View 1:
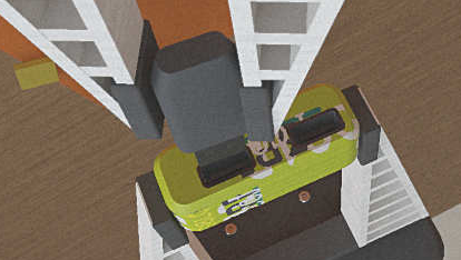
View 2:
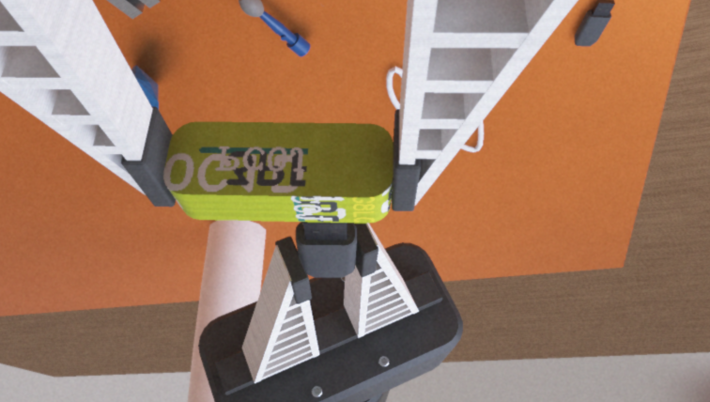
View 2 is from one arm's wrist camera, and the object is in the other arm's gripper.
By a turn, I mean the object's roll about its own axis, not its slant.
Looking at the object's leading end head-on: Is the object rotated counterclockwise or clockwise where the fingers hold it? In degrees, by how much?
24 deg clockwise

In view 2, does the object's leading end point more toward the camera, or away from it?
toward

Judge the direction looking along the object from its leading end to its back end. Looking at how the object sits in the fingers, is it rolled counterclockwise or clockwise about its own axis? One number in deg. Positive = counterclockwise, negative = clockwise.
-24
